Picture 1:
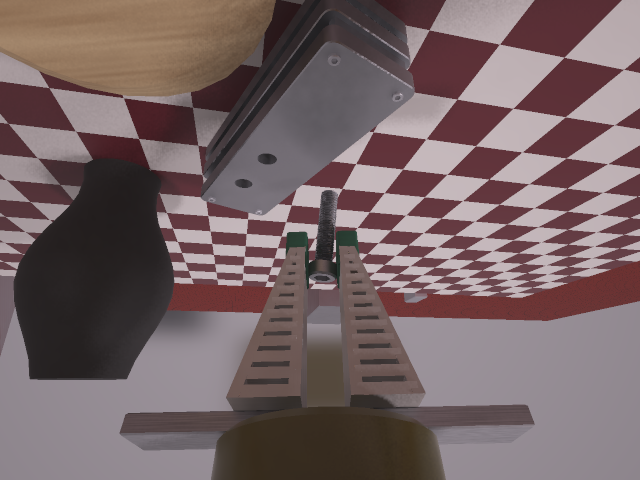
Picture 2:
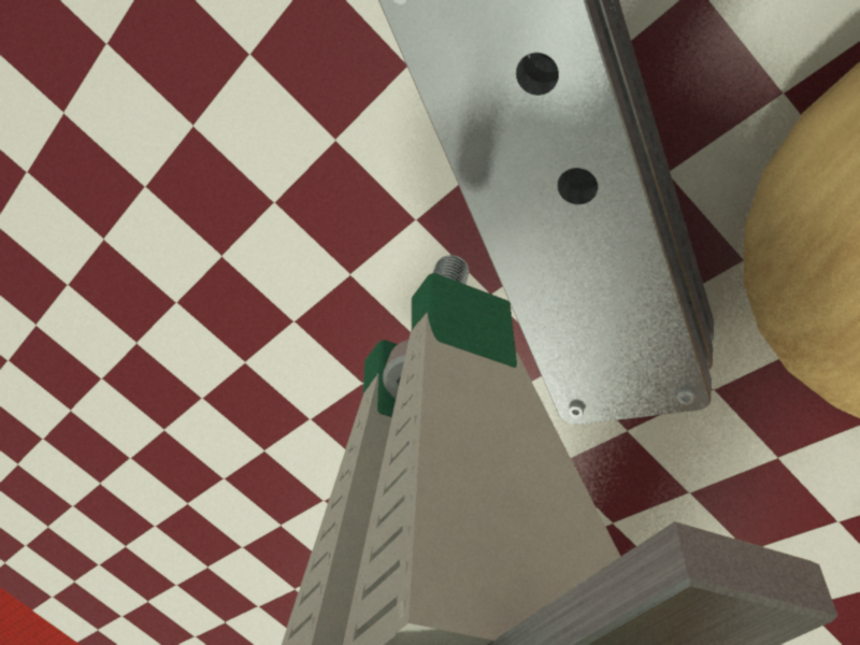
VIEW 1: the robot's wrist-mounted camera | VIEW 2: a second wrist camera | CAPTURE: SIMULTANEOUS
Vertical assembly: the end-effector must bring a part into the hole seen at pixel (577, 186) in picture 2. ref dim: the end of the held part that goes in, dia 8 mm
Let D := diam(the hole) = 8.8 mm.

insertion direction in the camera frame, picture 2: [0.29, -0.58, 0.76]
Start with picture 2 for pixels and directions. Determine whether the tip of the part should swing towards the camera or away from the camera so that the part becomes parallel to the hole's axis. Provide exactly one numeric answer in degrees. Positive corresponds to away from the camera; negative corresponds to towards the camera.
-5
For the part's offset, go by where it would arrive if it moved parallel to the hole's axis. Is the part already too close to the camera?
No
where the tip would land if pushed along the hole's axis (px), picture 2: [465, 242]
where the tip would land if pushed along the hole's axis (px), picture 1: [329, 172]
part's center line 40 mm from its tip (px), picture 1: [322, 274]
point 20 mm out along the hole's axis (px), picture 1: [265, 198]
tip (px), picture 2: [452, 269]
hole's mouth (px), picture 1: [267, 159]
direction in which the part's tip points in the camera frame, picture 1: [0.09, -0.90, 0.43]
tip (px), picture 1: [329, 194]
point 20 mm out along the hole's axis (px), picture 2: [562, 232]
